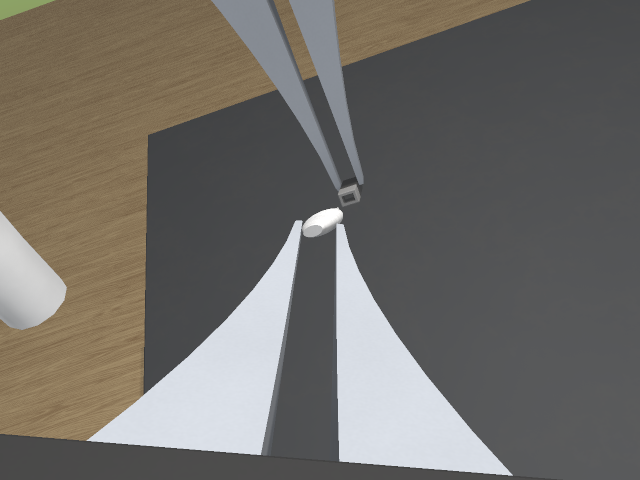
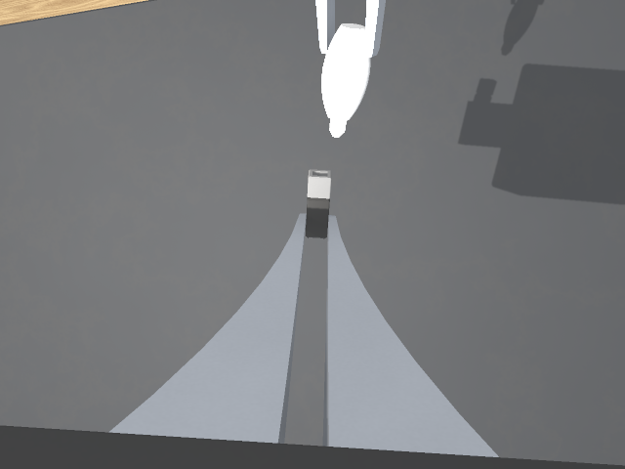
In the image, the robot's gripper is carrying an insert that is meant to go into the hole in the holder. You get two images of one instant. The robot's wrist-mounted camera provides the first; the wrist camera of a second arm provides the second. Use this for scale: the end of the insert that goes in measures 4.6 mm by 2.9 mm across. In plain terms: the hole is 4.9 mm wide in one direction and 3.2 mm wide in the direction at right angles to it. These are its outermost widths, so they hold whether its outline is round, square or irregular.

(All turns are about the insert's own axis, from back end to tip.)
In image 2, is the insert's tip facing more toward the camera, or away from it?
Away

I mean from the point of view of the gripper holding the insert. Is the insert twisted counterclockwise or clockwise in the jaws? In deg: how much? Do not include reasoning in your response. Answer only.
Counterclockwise, 25.3°

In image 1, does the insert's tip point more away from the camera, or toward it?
Away

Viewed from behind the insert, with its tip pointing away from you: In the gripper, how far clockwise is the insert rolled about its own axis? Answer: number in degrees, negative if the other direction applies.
-25.3

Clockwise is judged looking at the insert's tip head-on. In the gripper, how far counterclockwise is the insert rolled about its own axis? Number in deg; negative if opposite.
-25.3
